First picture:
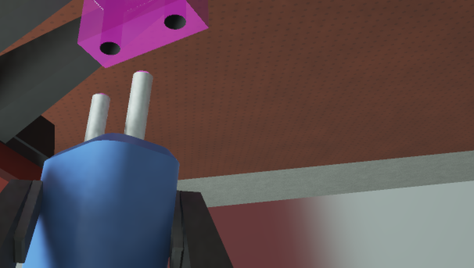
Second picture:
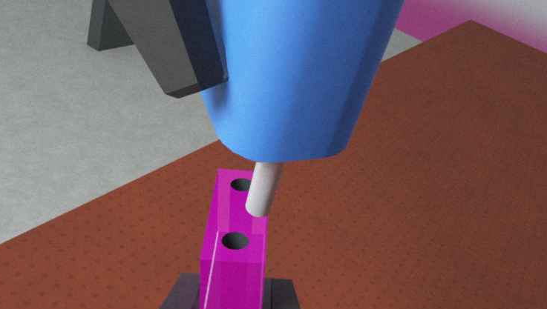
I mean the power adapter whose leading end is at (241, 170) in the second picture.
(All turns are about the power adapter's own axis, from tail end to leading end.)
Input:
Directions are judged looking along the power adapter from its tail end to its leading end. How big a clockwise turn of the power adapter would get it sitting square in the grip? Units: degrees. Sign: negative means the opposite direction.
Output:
-30
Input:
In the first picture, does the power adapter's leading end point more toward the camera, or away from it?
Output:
away
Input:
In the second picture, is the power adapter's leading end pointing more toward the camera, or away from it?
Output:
away
